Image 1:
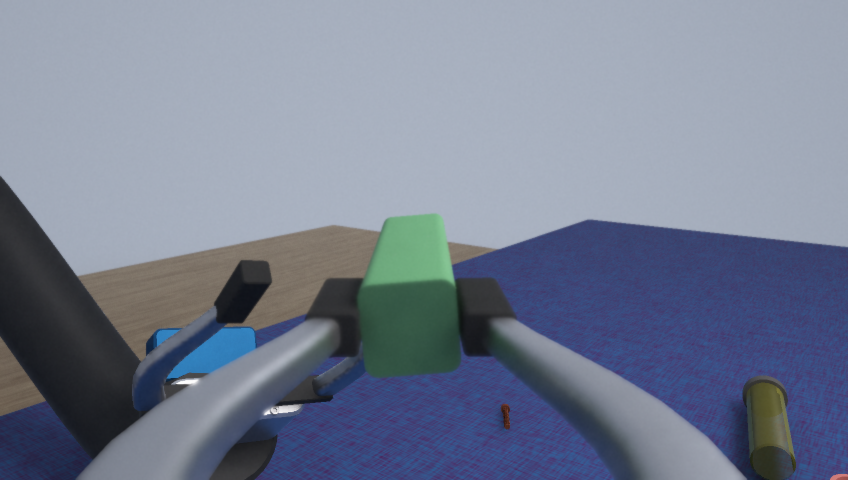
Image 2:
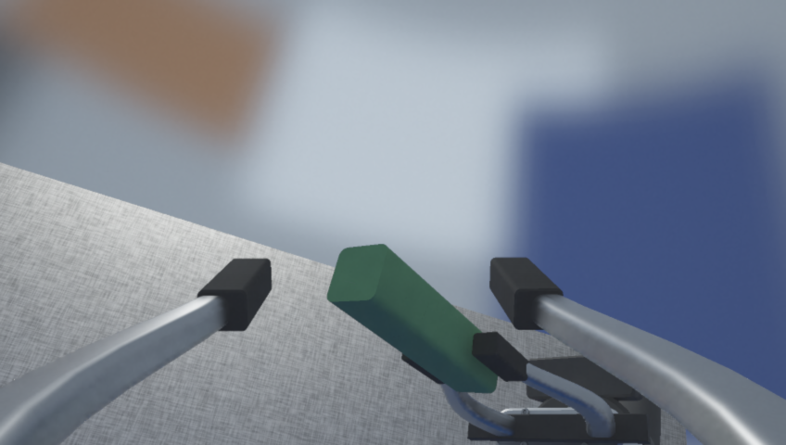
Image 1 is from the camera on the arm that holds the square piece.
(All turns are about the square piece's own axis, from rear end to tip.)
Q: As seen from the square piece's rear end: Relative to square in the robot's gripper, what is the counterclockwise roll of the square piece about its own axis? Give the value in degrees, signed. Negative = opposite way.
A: 4.9

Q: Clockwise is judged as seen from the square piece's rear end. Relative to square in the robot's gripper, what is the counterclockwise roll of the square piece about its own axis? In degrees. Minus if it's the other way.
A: 4.9

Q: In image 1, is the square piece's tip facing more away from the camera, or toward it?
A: Away
